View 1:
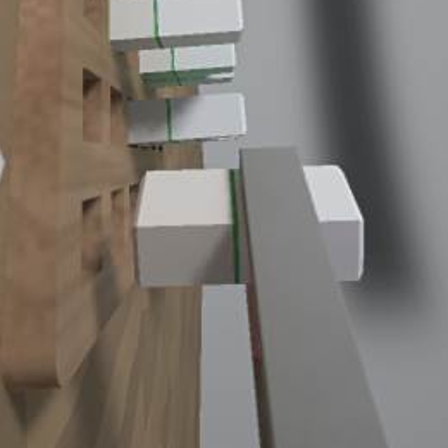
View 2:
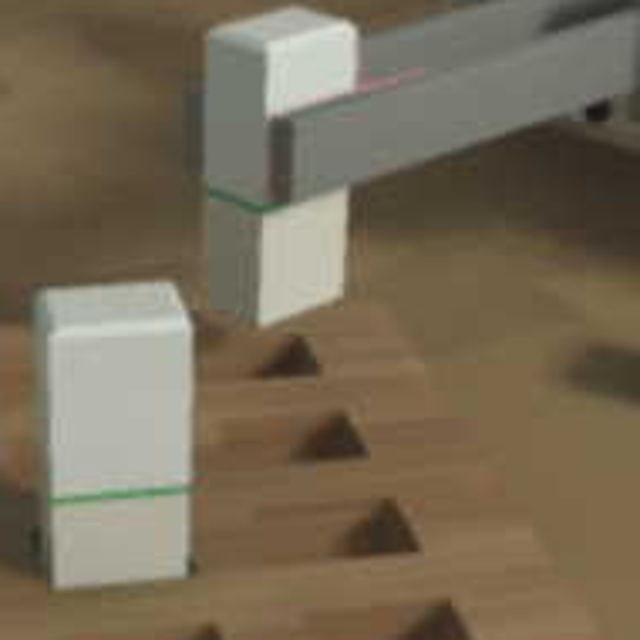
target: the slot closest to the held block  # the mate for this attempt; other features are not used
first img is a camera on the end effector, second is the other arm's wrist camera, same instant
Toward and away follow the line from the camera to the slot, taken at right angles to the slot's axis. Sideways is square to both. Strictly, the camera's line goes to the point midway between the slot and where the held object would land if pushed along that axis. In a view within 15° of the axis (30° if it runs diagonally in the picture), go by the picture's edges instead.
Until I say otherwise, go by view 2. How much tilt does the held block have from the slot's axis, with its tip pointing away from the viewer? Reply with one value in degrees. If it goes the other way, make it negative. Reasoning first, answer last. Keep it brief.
Tip at x=271, y=305
30 mm back along its center line: x=279, y=79
If it were straight, that would be at x=282, y=83
The difference has a component of 3.5 px away from the viewer
At about 2.81 px/mm, that's 3.5 / 2.81 = 1.2 mm
Its tail end leans asin(1.2 / 30) = 2° that way, so its tip points toward the viewer
=> -2

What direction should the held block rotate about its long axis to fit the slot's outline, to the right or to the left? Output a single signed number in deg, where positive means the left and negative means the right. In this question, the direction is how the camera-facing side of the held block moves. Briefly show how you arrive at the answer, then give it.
Across its tip, its midline runs from x=247, y=295 to x=295, y=315
Matched to the slot, that would run from x=263, y=292 to x=279, y=319
So it's rolled about 31° to the right
=> 31

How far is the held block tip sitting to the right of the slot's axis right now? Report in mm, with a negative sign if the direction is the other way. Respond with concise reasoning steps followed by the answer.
Tip at x=271, y=305, slot at x=250, y=358
Gap along the axis ≈ 8.4 mm
Pushed straight in, it lands at x=268, y=362
Its miss has a component of 18.5 px to the right
Scale that way ≈ 7.49 px/mm
Offset = 18.5 / 7.49 = 2.5 mm
=> 2.5

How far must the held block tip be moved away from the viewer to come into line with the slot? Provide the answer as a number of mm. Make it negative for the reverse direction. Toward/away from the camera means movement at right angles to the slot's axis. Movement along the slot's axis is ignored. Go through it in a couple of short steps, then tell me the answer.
View 2: tip at x=271, y=305, slot at x=250, y=358
View 1: tip at x=138, y=225, slot at x=92, y=237
Let g be the gap along the axis, d the offset away from view 2's camera, and s the offset to the right in view 2
s ≈ 2.5 mm
In view 2 it looks 7.0 mm out along the axis: 0.89 g + 0.46 d = 7.0
In view 1 it looks -1.3 mm across the axis (down is positive): 0.99 d - 0.15 s = -1.3
Solving: g = 8.3 mm, d = -0.9 mm
=> 0.9
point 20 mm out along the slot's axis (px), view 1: x=206, y=228
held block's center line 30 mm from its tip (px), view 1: x=312, y=220
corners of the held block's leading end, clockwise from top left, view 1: x=141, y=178, x=144, y=222, x=134, y=277, x=131, y=228
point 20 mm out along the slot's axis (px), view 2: x=256, y=219
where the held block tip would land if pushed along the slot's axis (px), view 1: x=89, y=229

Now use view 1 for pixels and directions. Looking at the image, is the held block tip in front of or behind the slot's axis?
in front
